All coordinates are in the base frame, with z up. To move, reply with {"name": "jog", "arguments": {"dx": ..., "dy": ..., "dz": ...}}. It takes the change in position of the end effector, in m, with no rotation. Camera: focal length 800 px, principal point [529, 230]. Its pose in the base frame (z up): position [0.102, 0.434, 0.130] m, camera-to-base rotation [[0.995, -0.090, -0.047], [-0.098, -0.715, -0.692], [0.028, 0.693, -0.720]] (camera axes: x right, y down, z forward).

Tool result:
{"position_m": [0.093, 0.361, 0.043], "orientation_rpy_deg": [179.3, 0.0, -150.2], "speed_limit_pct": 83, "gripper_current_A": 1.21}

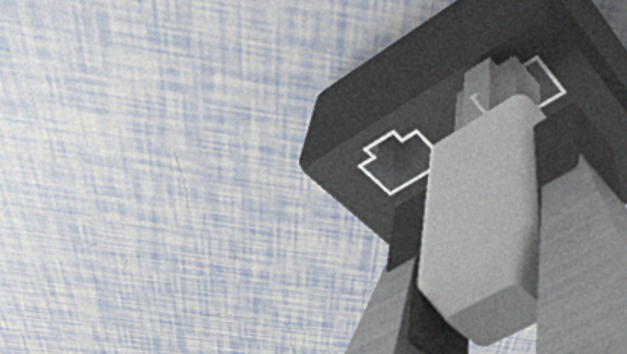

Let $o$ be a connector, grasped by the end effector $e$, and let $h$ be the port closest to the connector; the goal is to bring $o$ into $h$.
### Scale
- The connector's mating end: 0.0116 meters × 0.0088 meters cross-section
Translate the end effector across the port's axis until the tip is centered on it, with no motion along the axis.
{"name": "jog", "arguments": {"dx": 0.003, "dy": -0.002, "dz": 0.000}}
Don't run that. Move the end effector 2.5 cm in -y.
{"name": "jog", "arguments": {"dx": 0.000, "dy": -0.025, "dz": 0.000}}
